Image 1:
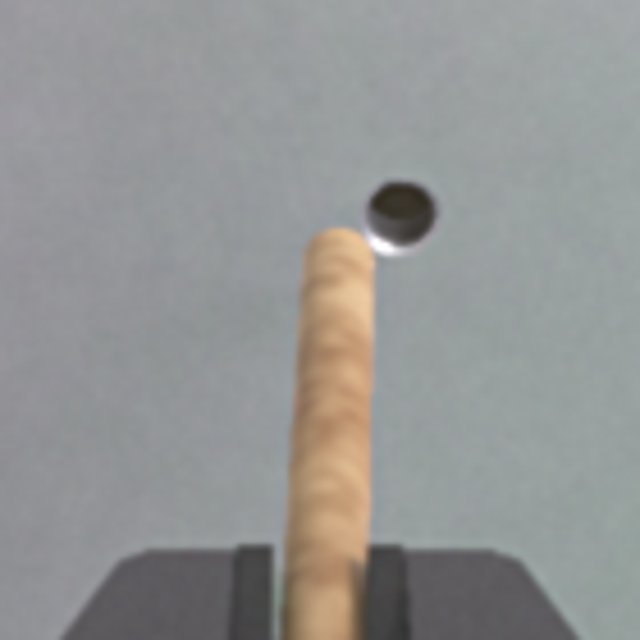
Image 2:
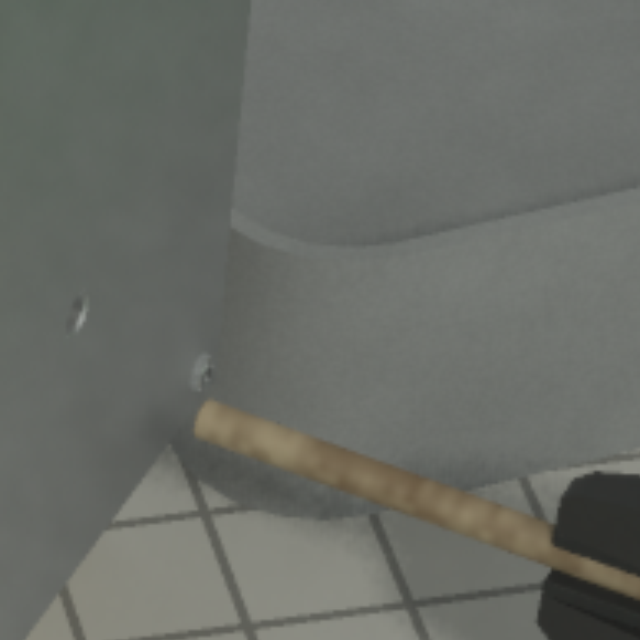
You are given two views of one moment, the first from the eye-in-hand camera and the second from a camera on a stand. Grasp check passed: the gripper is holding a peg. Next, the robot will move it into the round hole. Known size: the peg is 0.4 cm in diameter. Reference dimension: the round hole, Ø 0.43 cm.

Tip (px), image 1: [337, 259]
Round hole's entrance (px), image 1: [400, 216]
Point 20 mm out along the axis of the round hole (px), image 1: [406, 356]
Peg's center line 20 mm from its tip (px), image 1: [331, 420]
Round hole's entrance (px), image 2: [77, 314]
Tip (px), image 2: [201, 417]
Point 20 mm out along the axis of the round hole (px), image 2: [260, 379]
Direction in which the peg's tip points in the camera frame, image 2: [-0.88, -0.36, 0.31]
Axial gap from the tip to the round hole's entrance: 15.8 mm
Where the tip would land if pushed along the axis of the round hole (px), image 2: [56, 366]
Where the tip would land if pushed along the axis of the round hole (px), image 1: [338, 154]
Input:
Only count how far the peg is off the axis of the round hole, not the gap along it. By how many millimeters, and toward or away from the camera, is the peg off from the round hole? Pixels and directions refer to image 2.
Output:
0.7 mm toward the camera.
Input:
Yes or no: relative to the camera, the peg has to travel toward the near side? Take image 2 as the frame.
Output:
No
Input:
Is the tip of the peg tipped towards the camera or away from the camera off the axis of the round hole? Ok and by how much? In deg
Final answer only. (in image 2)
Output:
1.1° towards
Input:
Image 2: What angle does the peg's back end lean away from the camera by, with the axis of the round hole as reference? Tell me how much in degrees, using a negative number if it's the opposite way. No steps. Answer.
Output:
1.1
